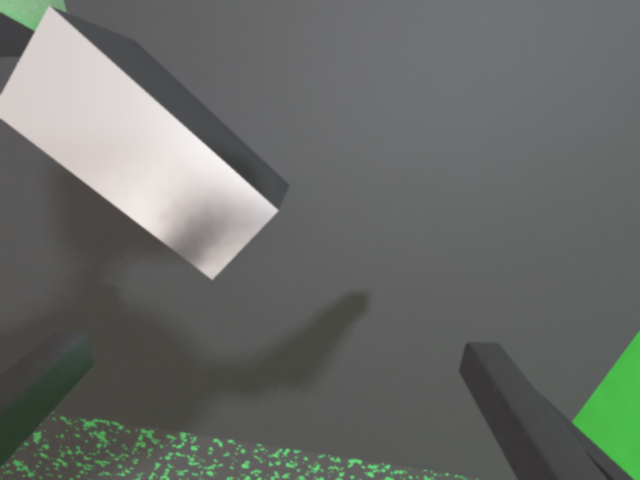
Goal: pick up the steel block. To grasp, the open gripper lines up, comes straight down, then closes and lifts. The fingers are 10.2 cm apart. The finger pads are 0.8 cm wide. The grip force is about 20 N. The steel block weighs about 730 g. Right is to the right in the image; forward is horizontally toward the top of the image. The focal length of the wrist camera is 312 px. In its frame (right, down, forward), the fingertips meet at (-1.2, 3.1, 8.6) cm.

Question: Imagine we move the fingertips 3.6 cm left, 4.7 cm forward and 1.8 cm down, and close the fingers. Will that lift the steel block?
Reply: No

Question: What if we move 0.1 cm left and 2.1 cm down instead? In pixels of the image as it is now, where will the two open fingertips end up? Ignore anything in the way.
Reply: (128, 306) and (431, 313)

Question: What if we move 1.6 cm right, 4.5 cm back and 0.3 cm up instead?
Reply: (173, 467) and (490, 473)
